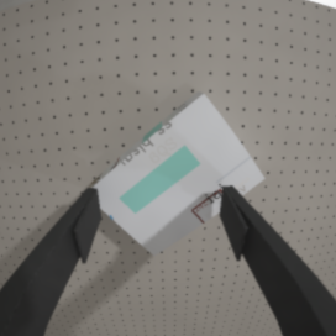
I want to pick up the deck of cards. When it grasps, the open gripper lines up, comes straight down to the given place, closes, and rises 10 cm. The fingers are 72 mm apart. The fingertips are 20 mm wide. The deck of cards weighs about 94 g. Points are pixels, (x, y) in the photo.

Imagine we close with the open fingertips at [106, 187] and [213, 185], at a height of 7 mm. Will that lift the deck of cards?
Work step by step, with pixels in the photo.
Way in: a finger hits the deck of cards at [220, 179].
Answer: No
